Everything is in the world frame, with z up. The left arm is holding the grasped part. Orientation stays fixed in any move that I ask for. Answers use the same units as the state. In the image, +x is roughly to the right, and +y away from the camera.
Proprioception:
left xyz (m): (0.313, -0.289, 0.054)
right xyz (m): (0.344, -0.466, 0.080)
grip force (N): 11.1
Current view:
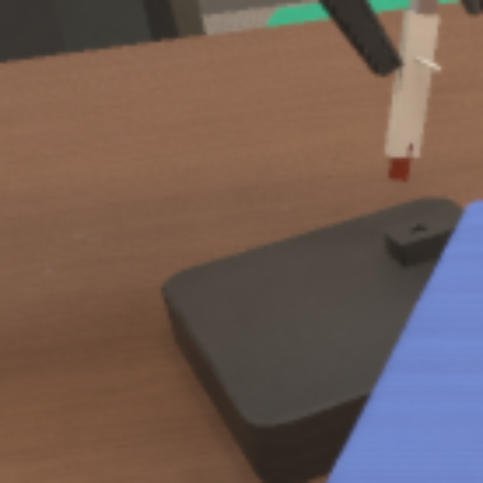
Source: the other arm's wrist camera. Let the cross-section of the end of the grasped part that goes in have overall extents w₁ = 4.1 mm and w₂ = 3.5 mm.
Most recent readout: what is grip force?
11.1 N
